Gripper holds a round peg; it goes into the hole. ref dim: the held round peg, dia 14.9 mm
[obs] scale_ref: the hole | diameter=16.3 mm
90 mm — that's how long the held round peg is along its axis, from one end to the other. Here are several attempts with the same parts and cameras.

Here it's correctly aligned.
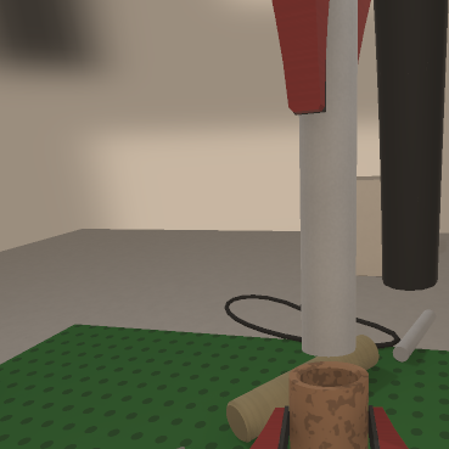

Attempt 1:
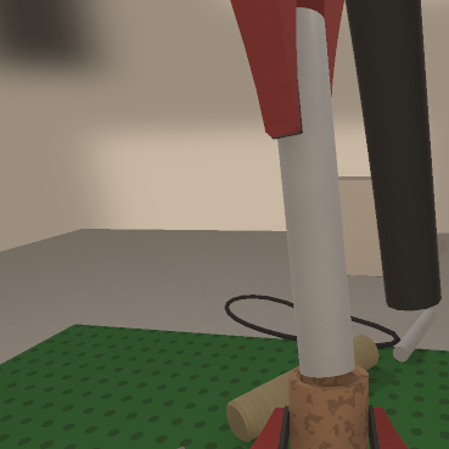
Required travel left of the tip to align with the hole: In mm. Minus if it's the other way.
-0.3
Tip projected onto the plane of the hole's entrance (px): (327, 378)

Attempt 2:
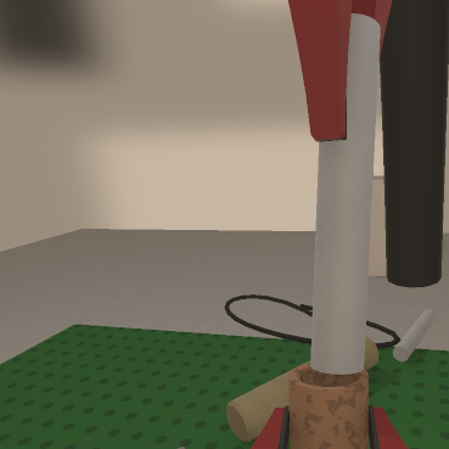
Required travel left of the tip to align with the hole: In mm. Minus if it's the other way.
2.4
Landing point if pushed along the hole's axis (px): (337, 374)

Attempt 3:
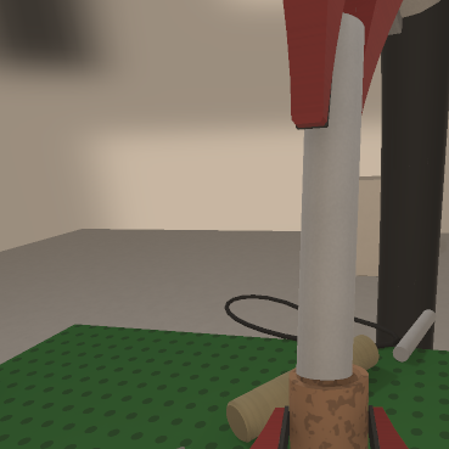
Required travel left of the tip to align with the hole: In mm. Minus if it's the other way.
-1.2
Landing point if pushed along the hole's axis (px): (324, 380)

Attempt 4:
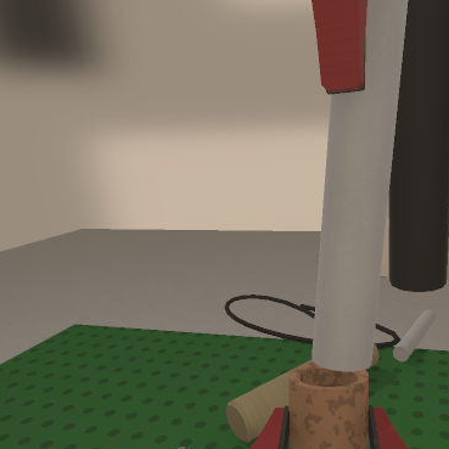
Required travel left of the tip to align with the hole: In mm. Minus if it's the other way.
3.4
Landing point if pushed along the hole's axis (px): (341, 391)

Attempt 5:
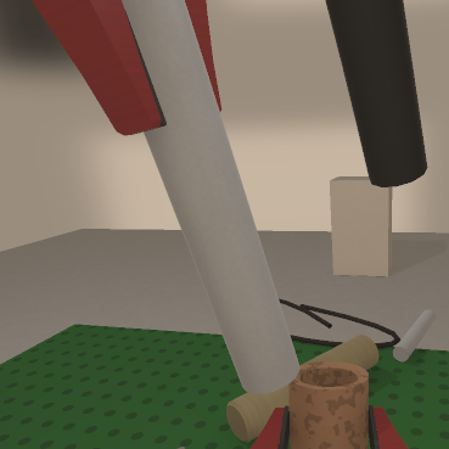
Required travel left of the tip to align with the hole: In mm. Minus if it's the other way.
-15.3
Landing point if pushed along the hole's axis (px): (271, 390)

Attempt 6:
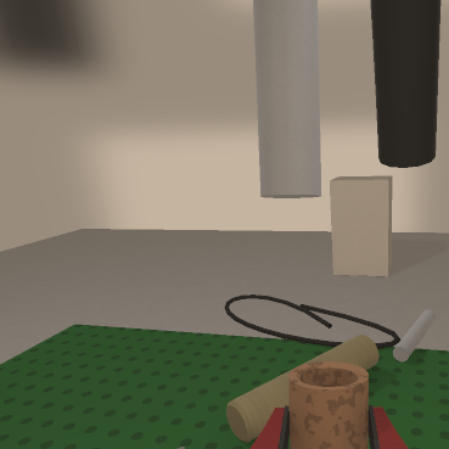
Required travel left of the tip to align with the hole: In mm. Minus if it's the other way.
-9.4
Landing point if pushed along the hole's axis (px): (294, 383)

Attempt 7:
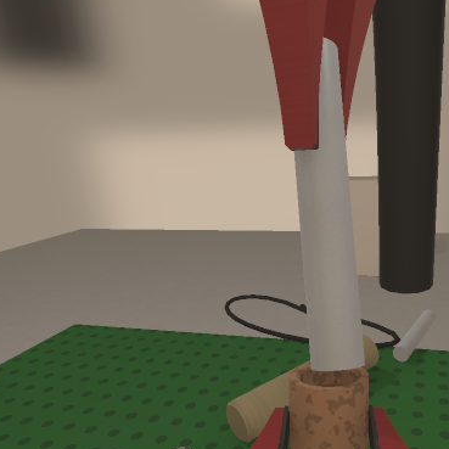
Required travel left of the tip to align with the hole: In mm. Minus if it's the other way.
2.6
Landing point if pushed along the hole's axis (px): (338, 375)
